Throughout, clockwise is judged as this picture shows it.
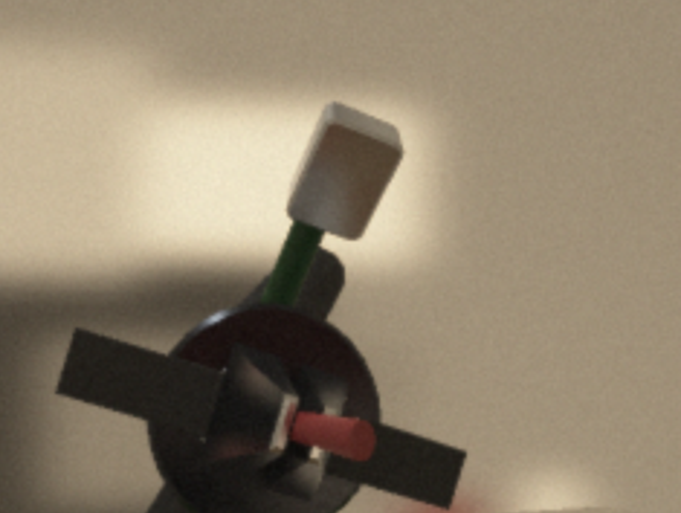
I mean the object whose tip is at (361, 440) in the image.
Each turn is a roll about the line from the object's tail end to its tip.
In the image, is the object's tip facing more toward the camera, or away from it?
toward

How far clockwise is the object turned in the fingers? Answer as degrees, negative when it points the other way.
-16

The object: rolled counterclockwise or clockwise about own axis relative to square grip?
counterclockwise
